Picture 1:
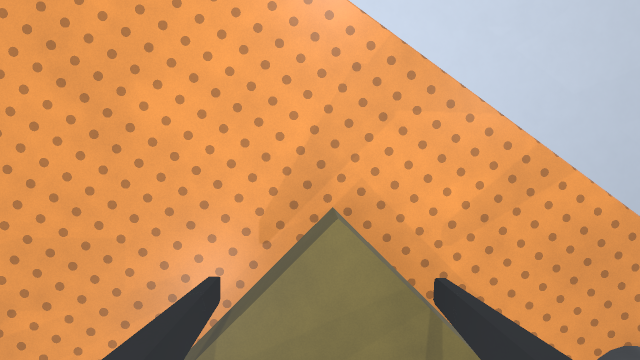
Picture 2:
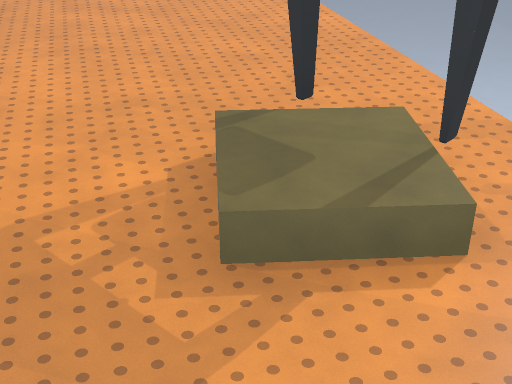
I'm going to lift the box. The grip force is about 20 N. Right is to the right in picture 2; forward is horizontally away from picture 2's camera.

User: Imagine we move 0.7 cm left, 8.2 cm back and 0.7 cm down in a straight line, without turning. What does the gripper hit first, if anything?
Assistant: The box
